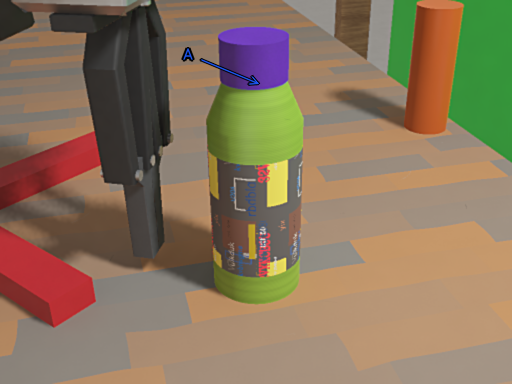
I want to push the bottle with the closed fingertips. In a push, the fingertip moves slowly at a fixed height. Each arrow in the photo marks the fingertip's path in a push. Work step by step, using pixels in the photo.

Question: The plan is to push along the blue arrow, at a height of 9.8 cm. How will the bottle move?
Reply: Center of mass: (255, 181)
Path: (201, 59) to (258, 83)
The push is 9.8 cm up, and the edge of the base is 2.0 cm past the center of mass.
Tipping takes table friction over about 0.2, and most tables have more.
Answer: It starts to tip over.
